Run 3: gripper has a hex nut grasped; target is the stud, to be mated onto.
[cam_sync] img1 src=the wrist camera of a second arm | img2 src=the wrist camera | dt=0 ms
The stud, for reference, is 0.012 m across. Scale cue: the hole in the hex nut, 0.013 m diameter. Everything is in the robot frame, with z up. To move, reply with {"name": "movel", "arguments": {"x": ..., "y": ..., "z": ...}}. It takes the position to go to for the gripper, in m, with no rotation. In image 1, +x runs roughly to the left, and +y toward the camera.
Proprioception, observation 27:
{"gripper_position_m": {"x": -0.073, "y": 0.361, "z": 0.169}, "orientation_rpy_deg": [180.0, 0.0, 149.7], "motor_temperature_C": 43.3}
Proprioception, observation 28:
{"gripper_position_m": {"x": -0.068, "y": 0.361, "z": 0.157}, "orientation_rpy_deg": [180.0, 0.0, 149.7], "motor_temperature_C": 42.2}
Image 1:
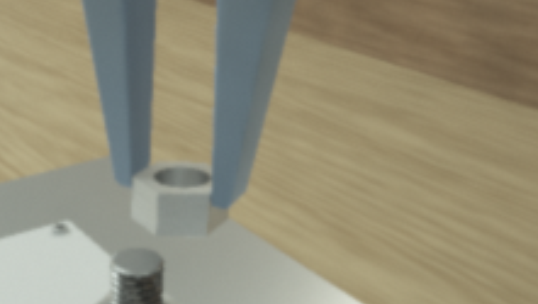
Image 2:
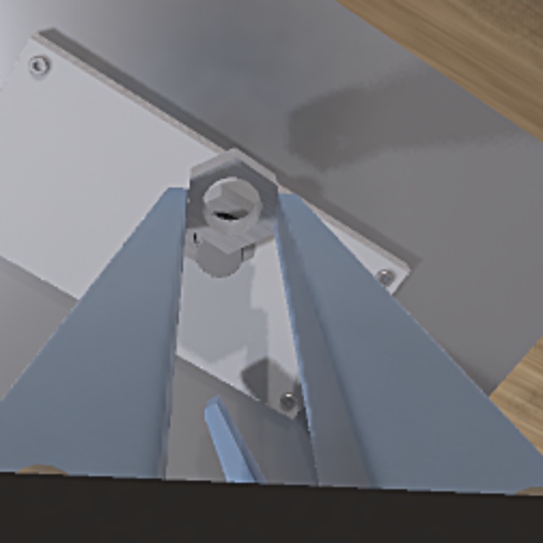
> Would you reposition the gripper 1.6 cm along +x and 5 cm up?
{"name": "movel", "arguments": {"x": -0.052, "y": 0.361, "z": 0.207}}
